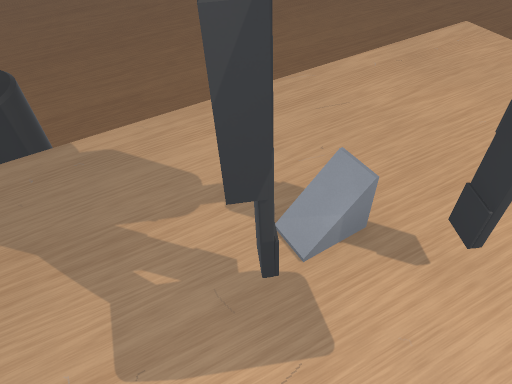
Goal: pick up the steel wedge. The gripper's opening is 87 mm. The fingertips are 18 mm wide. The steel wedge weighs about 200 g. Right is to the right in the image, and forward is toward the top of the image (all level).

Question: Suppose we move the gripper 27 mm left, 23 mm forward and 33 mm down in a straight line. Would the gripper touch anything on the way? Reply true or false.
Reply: true
